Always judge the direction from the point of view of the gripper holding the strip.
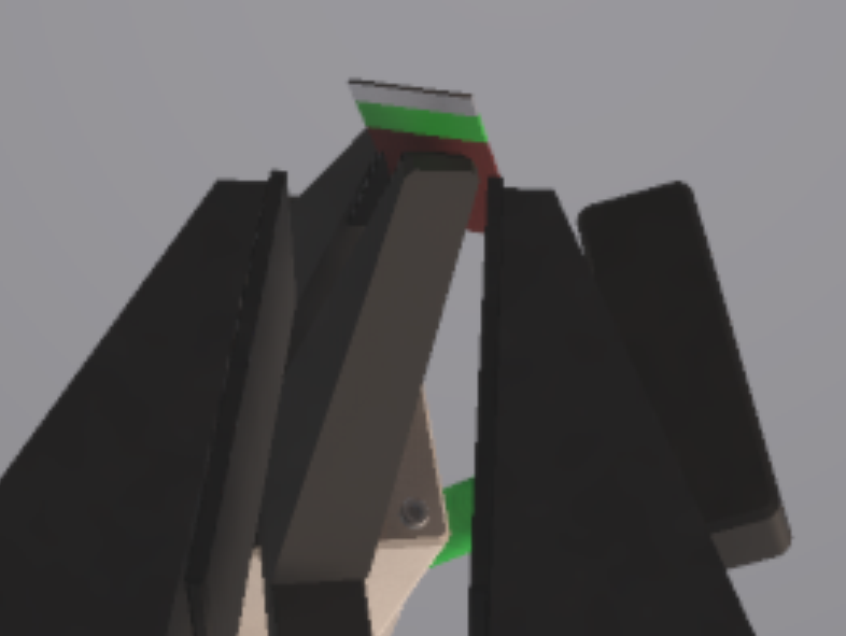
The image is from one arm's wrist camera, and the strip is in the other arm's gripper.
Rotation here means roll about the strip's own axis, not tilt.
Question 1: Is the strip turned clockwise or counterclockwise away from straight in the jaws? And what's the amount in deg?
counterclockwise, 28°
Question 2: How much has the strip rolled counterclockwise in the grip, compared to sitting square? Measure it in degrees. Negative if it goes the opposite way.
28
